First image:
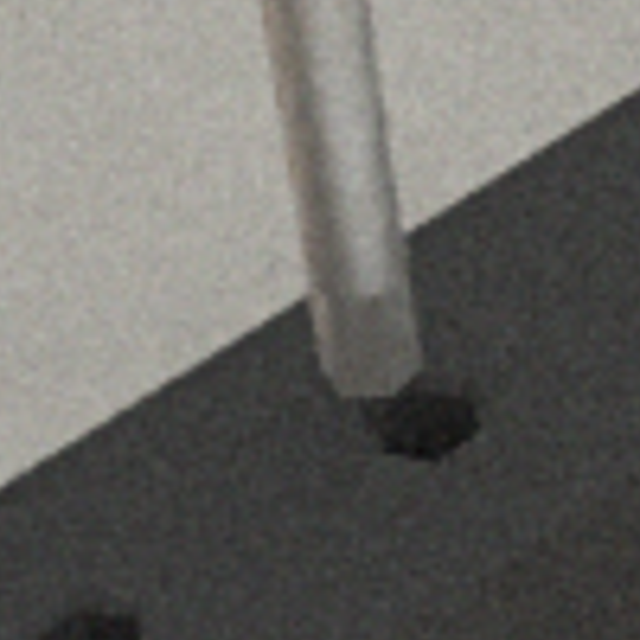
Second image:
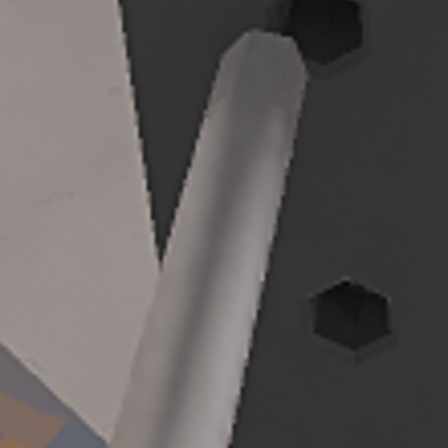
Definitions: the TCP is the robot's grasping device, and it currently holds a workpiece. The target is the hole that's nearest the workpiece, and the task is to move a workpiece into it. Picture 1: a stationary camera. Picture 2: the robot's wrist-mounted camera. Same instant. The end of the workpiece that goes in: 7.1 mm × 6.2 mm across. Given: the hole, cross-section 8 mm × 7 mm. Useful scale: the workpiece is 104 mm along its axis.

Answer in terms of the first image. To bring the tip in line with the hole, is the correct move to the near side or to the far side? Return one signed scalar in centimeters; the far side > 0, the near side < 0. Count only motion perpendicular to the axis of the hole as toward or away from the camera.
-0.3
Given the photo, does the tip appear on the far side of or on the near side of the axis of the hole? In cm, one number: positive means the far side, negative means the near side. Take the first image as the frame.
0.3
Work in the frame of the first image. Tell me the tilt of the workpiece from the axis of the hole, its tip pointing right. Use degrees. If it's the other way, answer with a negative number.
0
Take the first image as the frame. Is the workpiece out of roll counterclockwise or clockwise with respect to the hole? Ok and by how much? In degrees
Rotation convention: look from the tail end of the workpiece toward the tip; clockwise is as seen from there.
14 degrees counterclockwise
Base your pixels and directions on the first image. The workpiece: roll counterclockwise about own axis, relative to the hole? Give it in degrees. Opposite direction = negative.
14
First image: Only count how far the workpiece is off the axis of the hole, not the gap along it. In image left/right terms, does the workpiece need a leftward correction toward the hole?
No
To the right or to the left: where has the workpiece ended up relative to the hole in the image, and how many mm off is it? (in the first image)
To the left, 3 mm
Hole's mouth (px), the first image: x=427, y=418
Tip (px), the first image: x=371, y=371
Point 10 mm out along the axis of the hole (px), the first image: x=412, y=313
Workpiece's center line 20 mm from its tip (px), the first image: x=338, y=155
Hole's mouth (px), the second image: x=318, y=30
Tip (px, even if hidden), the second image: x=266, y=61
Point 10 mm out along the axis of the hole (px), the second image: x=304, y=99
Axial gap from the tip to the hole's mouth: 0.3 cm
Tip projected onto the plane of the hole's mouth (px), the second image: x=270, y=43
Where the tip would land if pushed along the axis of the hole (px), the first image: x=376, y=399
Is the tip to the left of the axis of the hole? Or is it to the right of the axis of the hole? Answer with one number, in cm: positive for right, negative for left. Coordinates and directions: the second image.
-0.4
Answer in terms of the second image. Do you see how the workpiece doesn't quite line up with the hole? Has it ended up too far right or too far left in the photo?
It's ended up too far left.
